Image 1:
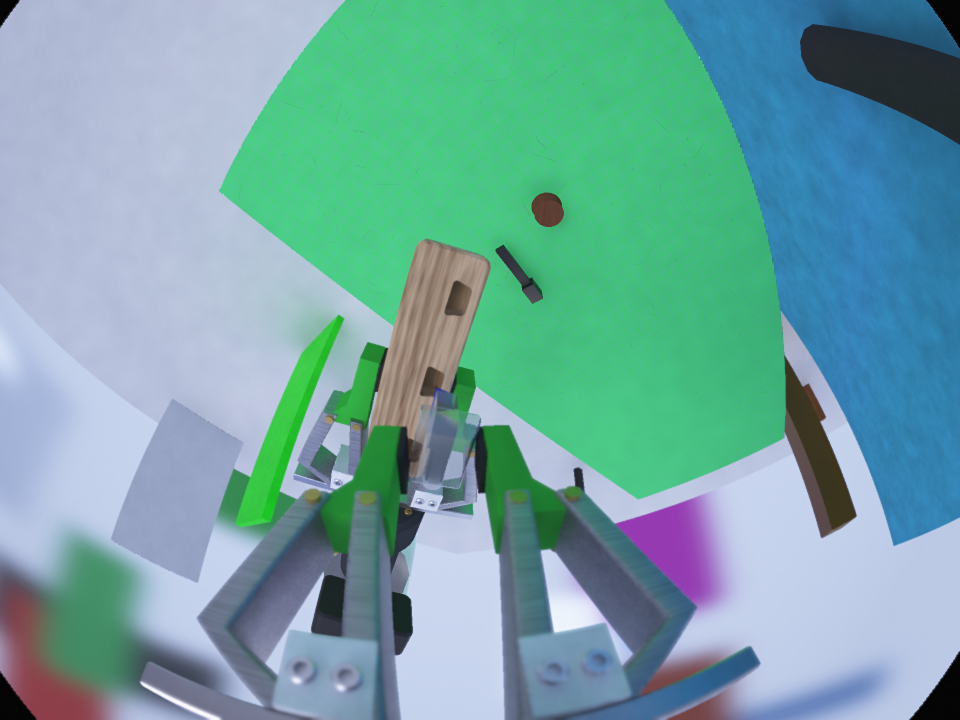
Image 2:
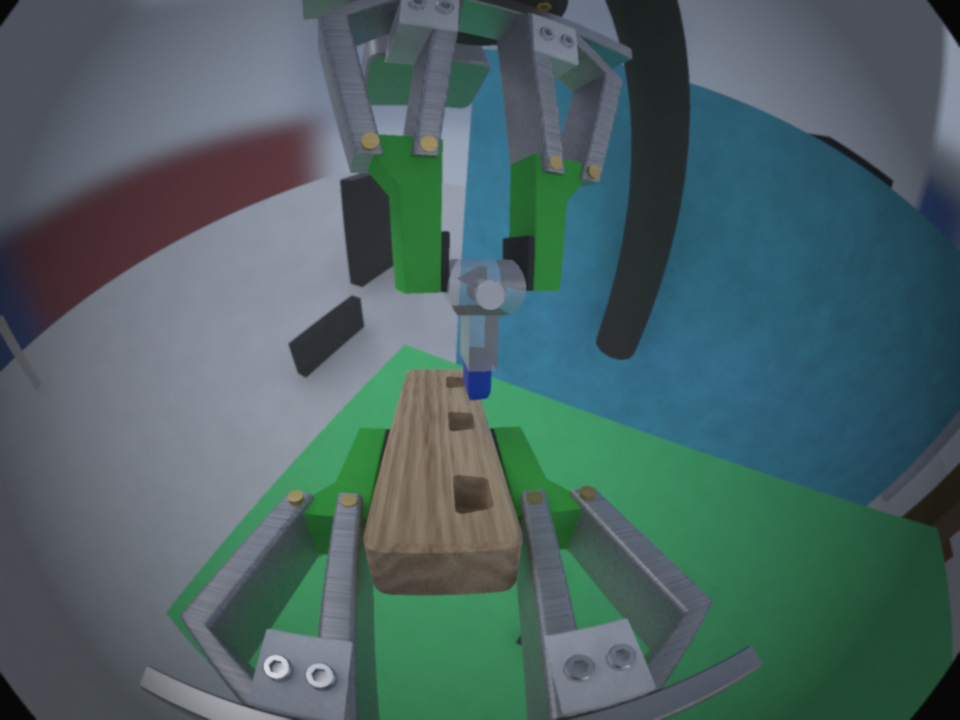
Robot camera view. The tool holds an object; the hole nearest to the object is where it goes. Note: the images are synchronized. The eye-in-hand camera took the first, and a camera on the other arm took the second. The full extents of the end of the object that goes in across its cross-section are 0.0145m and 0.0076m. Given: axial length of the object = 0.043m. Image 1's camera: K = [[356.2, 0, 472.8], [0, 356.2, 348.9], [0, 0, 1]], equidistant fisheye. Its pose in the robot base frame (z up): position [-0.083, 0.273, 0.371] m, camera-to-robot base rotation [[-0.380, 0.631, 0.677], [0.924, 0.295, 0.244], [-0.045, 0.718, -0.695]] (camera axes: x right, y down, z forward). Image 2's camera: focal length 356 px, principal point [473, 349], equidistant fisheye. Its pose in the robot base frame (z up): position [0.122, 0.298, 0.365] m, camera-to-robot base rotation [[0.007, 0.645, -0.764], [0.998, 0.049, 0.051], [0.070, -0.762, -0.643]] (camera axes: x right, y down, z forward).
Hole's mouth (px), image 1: [432, 383]
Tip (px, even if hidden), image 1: [441, 400]
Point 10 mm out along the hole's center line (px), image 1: [432, 393]
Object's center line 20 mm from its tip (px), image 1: [441, 425]
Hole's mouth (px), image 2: [461, 420]
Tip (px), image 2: [476, 393]
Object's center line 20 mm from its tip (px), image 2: [477, 333]
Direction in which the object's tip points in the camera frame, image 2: [-0.01, 0.97, 0.25]
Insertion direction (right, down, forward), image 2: [-0.02, 0.97, 0.24]
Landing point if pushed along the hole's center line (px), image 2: [475, 423]
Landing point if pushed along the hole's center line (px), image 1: [441, 389]
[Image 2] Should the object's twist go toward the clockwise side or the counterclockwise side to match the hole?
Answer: clockwise
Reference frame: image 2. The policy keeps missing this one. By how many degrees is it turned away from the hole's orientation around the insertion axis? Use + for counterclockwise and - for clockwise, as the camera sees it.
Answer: 3°
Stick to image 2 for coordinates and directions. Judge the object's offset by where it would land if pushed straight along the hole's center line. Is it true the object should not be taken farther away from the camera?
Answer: No
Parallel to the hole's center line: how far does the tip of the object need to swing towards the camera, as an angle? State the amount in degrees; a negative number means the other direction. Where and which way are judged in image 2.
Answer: 1
